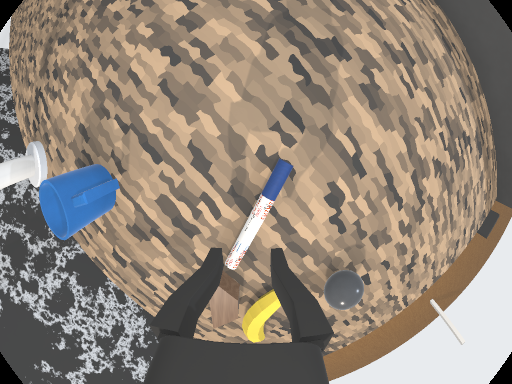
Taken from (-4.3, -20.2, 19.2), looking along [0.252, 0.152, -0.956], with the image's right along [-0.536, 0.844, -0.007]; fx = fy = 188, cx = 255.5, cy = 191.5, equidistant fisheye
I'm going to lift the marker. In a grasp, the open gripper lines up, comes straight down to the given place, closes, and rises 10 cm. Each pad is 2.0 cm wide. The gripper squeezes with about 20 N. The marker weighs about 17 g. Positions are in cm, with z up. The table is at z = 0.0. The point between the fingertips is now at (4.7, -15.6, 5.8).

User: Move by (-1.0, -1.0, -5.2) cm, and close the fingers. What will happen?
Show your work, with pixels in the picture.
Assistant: Open fingertips: (226, 218) and (265, 218)
Their height above the table: 0.6 cm
Way in: a finger hits the marker at (265, 213).
Answer: A finger hits the marker on the way in.
